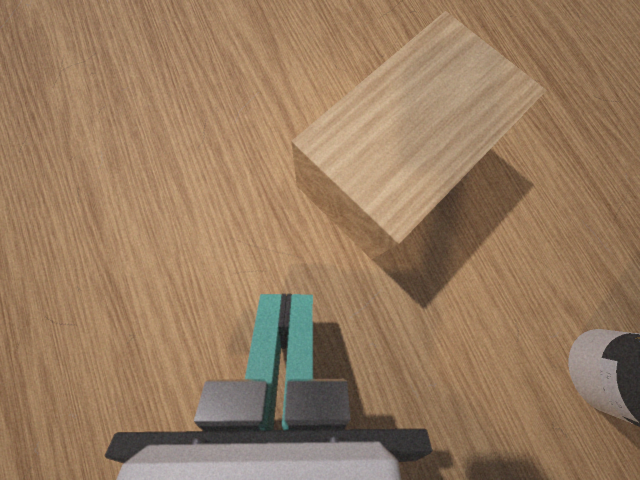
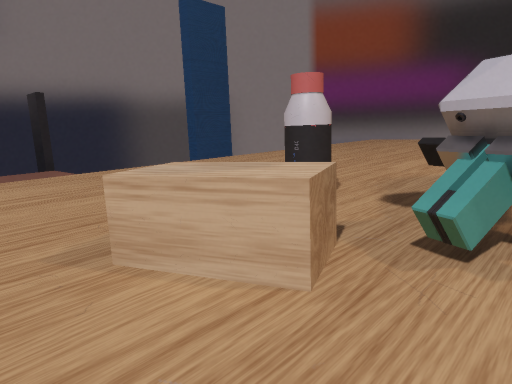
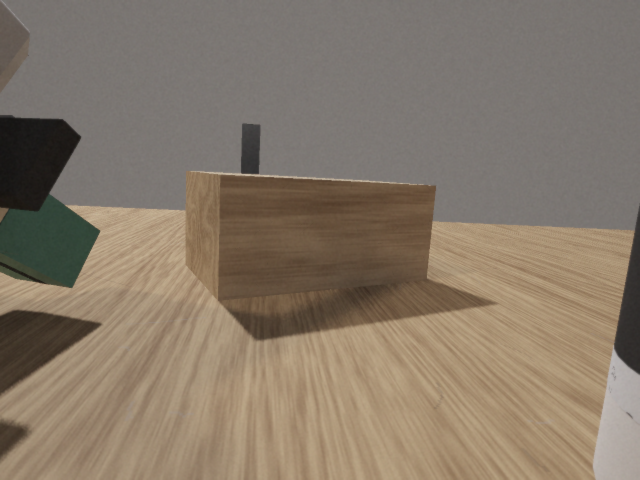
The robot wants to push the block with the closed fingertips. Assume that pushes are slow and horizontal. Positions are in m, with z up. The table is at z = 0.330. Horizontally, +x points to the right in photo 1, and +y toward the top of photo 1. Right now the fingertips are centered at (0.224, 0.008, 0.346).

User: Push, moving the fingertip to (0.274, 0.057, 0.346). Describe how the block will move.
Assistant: It slides, and turns counterclockwise by about 15° (seen from above).

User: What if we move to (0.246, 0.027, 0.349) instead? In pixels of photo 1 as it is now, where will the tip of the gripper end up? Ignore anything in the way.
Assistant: (335, 263)

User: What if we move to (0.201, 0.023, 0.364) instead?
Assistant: (227, 270)

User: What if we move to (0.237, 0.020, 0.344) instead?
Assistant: (315, 278)

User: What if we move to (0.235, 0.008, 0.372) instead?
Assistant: (312, 309)

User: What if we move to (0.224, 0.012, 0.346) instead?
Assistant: (288, 297)

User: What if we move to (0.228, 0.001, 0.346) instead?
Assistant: (295, 321)
